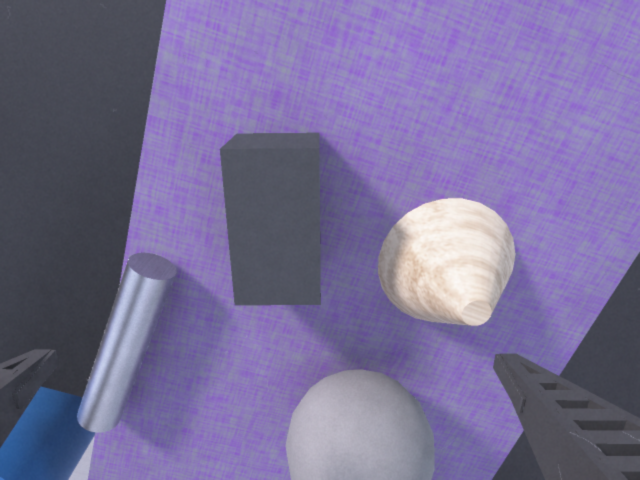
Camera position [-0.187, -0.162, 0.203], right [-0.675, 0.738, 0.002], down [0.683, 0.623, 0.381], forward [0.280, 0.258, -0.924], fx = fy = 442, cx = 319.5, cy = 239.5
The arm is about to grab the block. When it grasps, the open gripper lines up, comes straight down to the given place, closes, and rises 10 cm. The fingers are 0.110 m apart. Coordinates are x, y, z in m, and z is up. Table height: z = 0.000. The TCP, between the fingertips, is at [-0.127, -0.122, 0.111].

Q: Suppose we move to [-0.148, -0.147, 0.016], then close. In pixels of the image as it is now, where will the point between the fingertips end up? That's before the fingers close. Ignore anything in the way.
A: [283, 155]

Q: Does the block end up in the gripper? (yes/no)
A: yes

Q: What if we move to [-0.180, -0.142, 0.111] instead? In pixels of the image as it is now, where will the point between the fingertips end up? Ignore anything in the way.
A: [365, 151]

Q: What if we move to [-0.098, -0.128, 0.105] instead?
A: [193, 398]

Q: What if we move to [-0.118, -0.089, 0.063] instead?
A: [338, 343]

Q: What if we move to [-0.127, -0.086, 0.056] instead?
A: [359, 321]

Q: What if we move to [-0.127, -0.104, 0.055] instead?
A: [325, 292]

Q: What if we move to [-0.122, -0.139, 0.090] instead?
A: [225, 291]

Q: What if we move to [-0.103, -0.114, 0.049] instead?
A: [265, 309]

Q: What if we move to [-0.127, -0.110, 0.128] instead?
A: [312, 436]
